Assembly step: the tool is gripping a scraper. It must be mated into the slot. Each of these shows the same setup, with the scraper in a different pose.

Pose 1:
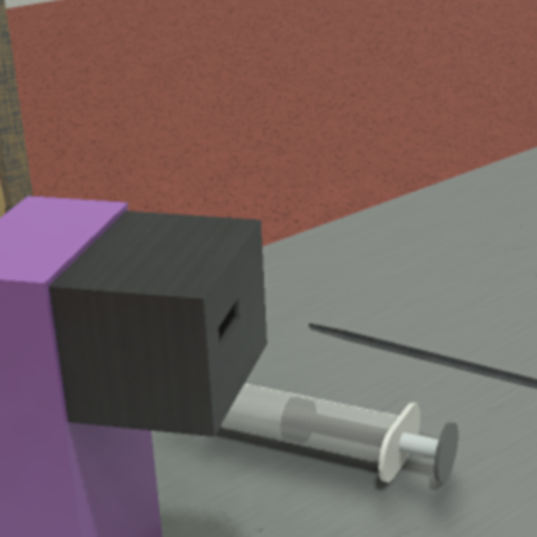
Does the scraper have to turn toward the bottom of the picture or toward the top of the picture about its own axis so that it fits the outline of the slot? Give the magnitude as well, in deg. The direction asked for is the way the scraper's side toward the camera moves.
down, 34°
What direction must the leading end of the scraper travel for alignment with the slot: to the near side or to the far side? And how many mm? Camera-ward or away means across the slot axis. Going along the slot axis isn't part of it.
near side, 3.0 mm
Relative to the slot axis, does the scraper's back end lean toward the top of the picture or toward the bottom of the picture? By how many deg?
down, 10°
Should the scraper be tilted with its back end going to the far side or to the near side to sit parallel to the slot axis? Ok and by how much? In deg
near side, 8°
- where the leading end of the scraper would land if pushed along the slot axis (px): (233, 320)

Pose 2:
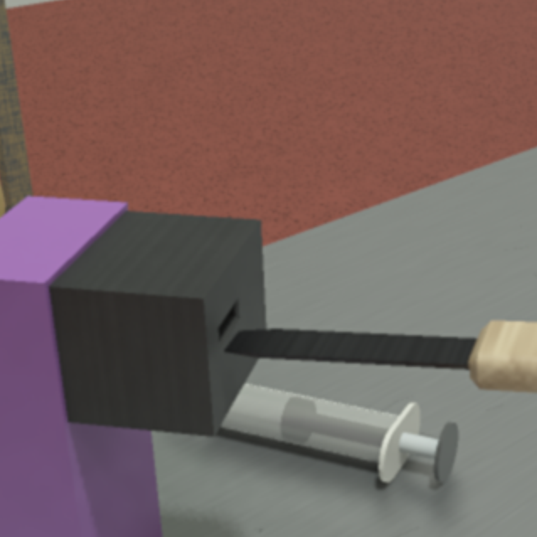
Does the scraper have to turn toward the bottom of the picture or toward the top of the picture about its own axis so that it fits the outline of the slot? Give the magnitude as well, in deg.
up, 2°
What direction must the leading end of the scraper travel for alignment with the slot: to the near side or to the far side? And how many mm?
far side, 3.5 mm
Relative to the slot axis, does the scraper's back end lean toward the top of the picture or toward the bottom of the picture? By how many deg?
up, 2°
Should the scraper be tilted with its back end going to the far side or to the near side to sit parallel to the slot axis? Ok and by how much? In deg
far side, 7°
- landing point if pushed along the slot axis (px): (223, 340)

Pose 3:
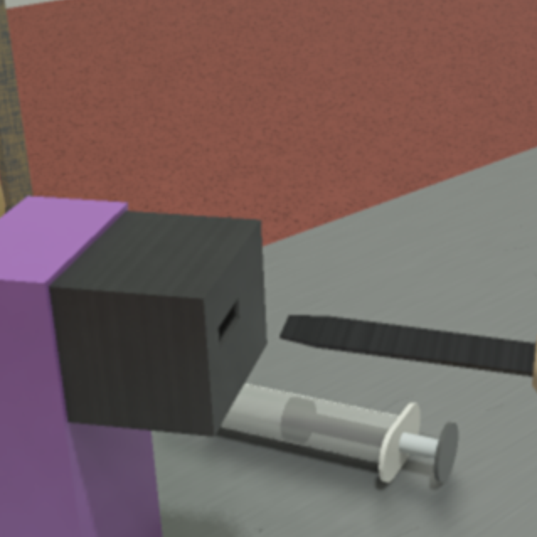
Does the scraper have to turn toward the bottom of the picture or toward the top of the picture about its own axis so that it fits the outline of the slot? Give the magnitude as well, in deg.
up, 5°
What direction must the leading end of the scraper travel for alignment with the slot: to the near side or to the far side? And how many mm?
far side, 3.9 mm
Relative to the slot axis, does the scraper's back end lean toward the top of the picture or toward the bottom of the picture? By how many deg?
down, 3°
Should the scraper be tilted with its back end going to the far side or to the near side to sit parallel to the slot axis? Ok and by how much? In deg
near side, 3°
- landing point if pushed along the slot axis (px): (224, 321)
